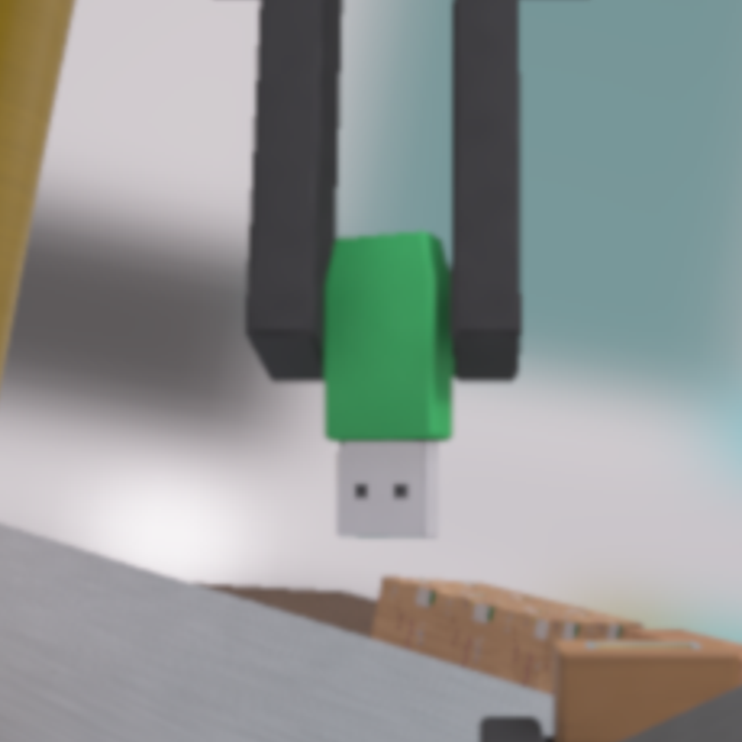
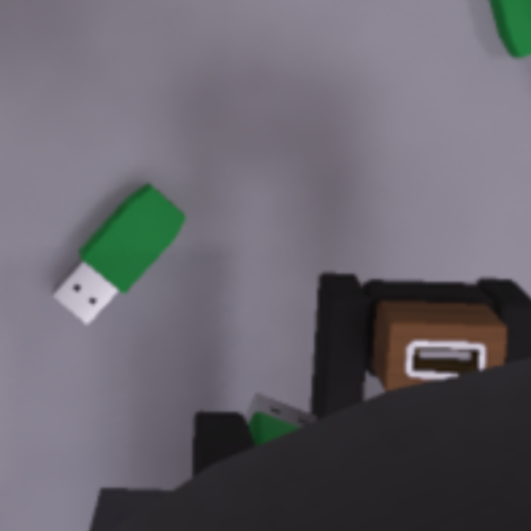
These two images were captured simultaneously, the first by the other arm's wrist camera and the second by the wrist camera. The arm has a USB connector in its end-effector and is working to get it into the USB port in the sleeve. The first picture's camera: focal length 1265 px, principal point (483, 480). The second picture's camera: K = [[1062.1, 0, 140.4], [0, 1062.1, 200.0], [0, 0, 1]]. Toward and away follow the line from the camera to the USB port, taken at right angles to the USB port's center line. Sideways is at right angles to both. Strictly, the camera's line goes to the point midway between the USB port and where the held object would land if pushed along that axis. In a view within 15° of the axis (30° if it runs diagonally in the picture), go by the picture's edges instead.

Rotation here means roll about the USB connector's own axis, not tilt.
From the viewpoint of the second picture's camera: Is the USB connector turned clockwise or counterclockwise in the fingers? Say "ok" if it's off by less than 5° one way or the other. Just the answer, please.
Clockwise

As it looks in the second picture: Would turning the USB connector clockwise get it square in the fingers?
No

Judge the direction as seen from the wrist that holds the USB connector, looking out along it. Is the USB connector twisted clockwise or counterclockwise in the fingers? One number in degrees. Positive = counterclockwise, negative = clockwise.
-21

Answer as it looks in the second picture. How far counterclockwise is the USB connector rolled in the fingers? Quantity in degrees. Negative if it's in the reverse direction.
-21
